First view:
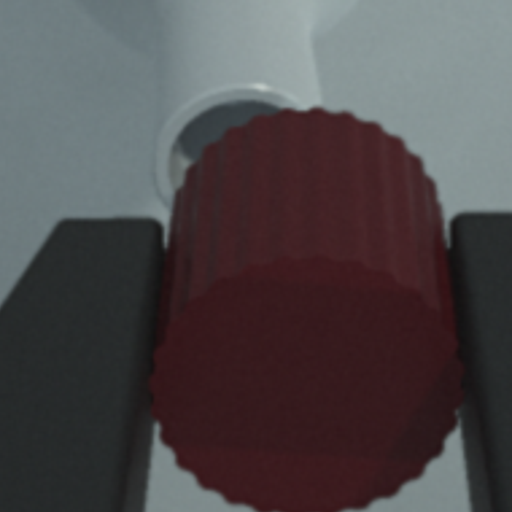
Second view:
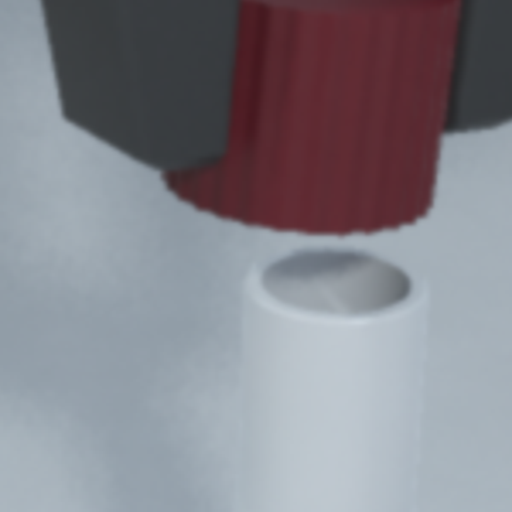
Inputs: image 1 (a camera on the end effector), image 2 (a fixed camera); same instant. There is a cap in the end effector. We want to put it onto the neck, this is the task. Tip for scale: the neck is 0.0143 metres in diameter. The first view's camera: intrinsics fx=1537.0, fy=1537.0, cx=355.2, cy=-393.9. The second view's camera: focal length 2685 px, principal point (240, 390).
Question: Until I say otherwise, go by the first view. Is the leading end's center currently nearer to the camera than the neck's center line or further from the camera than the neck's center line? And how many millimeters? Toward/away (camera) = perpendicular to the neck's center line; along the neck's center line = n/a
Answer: 0.0 mm
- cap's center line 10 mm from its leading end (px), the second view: (311, 59)

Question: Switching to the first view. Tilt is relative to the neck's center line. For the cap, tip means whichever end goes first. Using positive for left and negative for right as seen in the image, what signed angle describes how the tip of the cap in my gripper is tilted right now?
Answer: -5°
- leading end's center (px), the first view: (306, 227)
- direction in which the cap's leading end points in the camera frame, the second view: [-0.10, 0.91, 0.39]
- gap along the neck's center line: 8.9 mm
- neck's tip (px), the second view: (336, 281)
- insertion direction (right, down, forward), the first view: [-0.12, -0.25, 0.96]
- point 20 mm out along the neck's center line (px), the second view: (348, 35)
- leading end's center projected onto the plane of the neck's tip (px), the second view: (292, 296)
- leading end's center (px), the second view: (297, 187)

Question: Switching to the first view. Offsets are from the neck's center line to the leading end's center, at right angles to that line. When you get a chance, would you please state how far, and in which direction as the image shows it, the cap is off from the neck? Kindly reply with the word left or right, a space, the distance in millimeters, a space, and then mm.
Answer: right 4.5 mm

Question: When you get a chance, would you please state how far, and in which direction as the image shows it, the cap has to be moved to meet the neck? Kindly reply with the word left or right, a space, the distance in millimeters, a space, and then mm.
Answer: left 4.5 mm
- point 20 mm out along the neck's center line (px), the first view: (256, 341)
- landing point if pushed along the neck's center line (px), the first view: (296, 156)
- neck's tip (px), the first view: (241, 164)

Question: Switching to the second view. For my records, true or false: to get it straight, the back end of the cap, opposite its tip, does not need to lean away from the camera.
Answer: True
